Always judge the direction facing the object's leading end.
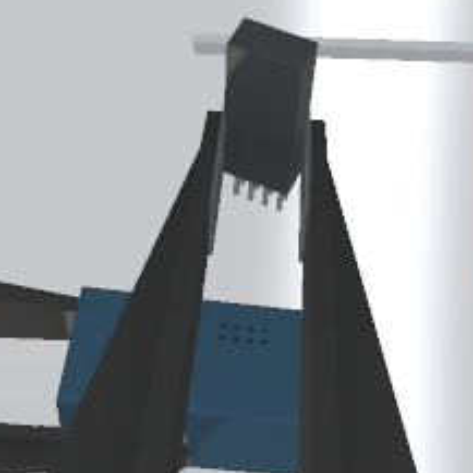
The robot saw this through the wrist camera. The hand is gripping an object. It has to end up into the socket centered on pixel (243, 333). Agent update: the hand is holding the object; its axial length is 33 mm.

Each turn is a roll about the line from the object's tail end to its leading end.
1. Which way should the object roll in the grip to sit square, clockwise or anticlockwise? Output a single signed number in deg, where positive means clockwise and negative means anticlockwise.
19.6
